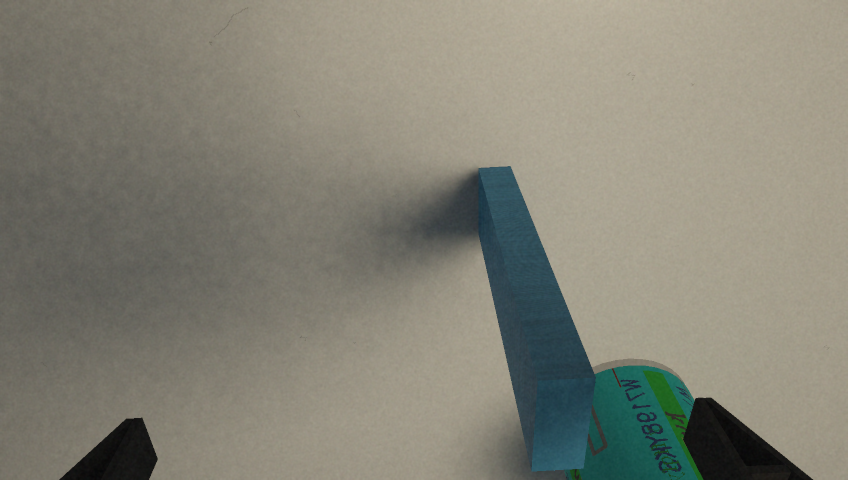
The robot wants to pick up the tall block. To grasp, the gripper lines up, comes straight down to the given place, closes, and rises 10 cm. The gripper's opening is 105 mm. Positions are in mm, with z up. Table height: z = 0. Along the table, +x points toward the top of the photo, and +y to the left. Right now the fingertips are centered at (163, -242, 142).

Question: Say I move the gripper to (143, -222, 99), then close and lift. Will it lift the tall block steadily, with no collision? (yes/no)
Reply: no

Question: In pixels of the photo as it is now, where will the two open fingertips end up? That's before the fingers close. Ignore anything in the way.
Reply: (155, 367) and (537, 354)

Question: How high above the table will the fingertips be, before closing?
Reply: 99 mm
